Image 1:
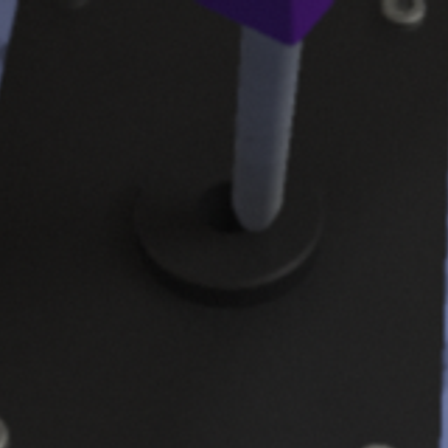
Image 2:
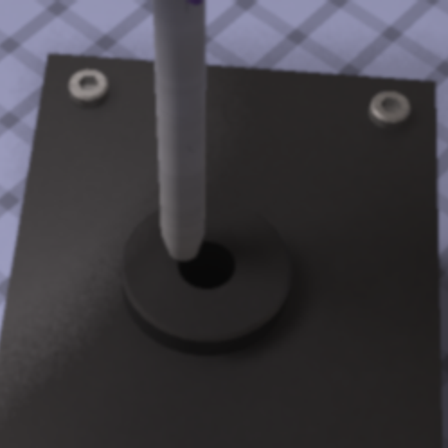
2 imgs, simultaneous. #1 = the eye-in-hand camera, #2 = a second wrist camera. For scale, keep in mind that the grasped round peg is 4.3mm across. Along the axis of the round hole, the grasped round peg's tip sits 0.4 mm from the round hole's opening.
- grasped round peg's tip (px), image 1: [255, 217]
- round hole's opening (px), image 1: [229, 207]
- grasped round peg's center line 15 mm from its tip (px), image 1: [265, 107]
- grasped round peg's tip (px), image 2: [183, 250]
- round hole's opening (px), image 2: [206, 265]
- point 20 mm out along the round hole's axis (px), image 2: [218, 117]
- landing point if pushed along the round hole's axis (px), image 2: [183, 252]
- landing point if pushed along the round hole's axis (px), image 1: [255, 220]
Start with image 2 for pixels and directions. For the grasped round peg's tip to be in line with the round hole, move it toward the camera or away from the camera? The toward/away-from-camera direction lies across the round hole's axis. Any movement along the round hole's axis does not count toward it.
toward
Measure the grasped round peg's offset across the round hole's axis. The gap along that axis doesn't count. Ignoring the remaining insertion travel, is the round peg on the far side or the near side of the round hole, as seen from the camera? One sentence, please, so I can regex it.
It is on the far side.
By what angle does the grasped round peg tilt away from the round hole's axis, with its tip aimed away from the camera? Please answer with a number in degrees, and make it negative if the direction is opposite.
-10
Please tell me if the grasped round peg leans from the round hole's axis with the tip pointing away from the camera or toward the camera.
toward
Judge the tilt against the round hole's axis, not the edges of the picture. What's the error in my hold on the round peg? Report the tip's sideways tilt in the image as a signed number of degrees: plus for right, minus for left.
3°
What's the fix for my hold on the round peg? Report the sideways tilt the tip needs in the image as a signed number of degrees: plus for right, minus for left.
-3°
